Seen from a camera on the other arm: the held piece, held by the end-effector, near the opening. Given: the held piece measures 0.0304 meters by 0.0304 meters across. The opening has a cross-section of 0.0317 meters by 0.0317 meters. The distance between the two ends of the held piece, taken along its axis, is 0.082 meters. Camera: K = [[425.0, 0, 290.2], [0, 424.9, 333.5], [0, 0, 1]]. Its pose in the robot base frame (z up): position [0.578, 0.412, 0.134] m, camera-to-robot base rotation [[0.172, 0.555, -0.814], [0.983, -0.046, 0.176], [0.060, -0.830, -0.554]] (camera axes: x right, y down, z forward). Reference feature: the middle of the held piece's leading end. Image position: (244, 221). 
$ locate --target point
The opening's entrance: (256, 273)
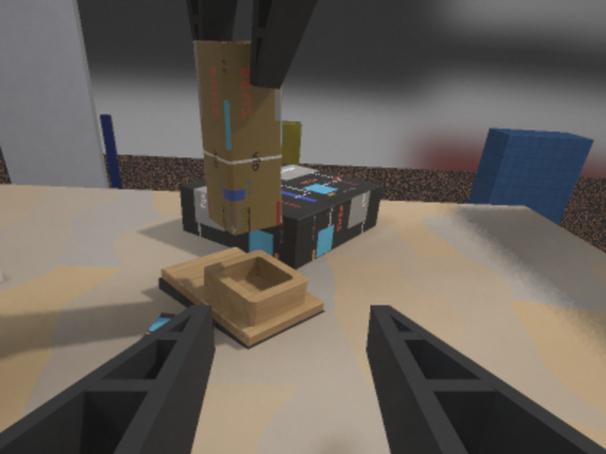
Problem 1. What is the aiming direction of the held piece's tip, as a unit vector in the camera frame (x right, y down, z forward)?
[-0.02, 0.82, 0.57]

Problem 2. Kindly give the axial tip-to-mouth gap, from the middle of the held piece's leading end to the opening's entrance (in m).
0.0270 m

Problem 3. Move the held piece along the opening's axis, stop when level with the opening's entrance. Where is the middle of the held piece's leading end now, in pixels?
(242, 264)

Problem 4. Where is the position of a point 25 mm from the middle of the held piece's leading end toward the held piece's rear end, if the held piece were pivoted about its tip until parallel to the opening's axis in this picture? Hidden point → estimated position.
(247, 175)

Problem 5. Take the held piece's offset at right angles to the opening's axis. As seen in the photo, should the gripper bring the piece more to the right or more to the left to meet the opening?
It should bring it more to the right.

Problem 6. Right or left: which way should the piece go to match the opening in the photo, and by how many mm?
Right, 9.0 mm

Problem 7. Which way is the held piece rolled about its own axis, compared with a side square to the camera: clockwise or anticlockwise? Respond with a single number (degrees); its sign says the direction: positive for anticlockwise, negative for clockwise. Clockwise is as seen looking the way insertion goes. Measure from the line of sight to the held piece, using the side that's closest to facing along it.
+28

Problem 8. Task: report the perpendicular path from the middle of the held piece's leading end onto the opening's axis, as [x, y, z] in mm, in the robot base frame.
[10.4, 7.7, -1.2]

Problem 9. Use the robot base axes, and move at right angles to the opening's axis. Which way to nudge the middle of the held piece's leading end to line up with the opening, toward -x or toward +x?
+x

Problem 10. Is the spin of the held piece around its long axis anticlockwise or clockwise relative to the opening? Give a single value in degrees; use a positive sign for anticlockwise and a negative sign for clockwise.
-11

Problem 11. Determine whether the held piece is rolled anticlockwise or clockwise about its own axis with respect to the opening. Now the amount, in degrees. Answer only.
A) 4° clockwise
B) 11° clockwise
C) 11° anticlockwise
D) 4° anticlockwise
B

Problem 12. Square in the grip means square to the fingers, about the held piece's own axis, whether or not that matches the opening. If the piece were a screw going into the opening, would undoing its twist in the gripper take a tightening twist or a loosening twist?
It would take a loosening twist of 11 degrees.

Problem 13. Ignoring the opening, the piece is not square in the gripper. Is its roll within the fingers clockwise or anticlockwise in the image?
Clockwise

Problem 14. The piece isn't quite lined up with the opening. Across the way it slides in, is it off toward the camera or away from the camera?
away

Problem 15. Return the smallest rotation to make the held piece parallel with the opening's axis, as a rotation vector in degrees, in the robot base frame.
[-5, 3, 0]

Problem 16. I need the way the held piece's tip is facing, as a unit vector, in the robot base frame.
[-0.02, 0.04, -1.00]
